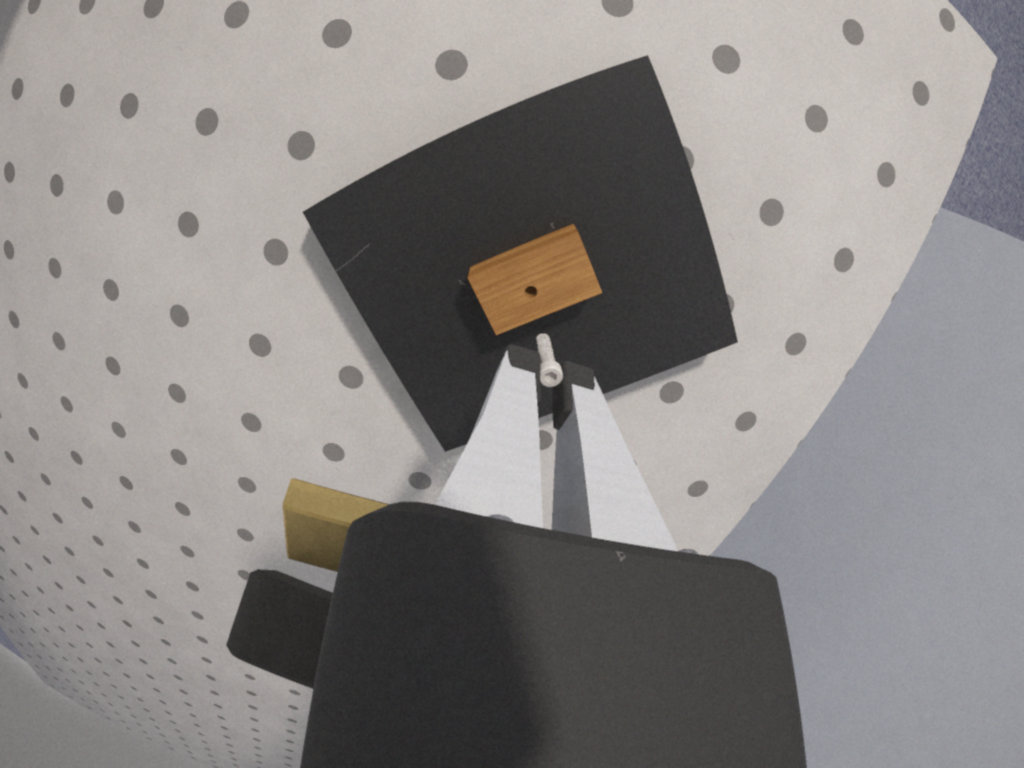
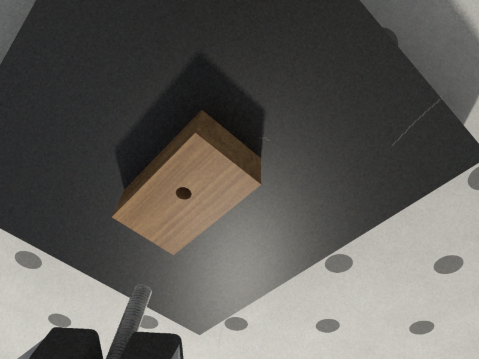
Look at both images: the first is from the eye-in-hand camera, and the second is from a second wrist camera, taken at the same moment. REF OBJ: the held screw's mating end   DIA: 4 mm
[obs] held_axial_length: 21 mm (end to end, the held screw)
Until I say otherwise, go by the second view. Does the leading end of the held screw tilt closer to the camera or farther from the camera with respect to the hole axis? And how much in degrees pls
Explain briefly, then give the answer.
Leading end at (143, 289)
10 mm back along its center line: (127, 331)
If it were straight, that would be at (130, 332)
The difference has a component of 0.1 px closer to the camera
At about 2.83 px/mm, that's 0.1 / 2.83 = 0.0 mm
Its tail end leans asin(0.0 / 10) = 0° that way
=> 0°
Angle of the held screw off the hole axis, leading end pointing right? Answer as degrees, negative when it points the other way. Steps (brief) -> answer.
Leading end at (143, 289)
10 mm back along its center line: (127, 331)
If it were straight, that would be at (130, 332)
The difference has a component of 3.2 px left
At about 5.22 px/mm, that's 3.2 / 5.22 = 0.6 mm
Its tail end leans asin(0.6 / 10) = 3° that way, so its leading end points right
=> 3
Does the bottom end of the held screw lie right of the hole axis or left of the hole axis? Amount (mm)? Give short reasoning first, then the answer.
Leading end at (143, 289), hole at (183, 193)
Gap along the axis ≈ 35.3 mm
Pushed straight in, it lands at (172, 189)
Its miss has a component of 11.3 px left
Scale that way ≈ 3.48 px/mm
Offset = 11.3 / 3.48 = 3.2 mm
=> left, 3.2 mm
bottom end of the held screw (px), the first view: (542, 339)
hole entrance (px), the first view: (531, 291)
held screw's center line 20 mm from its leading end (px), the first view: (550, 375)
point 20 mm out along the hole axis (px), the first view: (533, 312)
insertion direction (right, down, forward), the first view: [0.00, -0.50, 0.87]
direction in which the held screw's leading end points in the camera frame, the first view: [-0.04, -0.53, 0.85]
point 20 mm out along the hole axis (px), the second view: (170, 243)
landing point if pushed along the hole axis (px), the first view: (537, 298)
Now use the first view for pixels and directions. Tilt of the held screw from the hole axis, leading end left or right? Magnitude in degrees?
left, 2°
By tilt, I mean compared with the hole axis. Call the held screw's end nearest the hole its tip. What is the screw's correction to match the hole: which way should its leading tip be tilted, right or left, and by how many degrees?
Right, 2 degrees
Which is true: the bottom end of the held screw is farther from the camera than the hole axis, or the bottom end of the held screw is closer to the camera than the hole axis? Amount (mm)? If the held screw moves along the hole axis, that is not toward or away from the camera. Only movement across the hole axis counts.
farther, 2.6 mm
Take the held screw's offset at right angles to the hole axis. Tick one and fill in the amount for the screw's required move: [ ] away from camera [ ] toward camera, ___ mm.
Toward camera, 2.6 mm
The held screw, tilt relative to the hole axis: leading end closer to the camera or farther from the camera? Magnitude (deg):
closer, 3°
